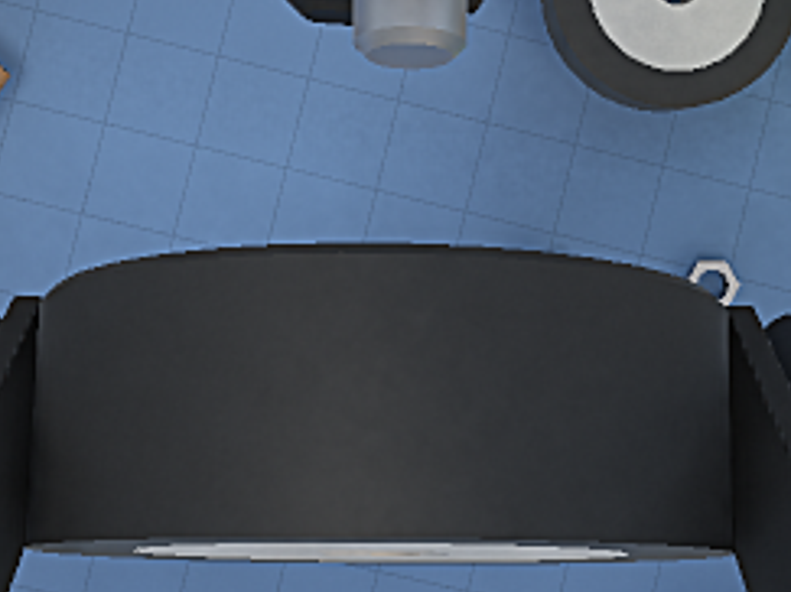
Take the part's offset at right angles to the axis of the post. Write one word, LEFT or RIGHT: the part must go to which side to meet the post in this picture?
RIGHT
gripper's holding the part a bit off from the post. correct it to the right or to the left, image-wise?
to the right
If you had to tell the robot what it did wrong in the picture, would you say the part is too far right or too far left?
I'd say it's too far left.
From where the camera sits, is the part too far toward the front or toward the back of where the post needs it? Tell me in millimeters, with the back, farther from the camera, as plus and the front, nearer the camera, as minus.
+3.2 mm
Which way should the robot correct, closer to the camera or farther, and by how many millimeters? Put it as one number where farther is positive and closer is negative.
-3.2 mm
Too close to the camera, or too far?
Too far.
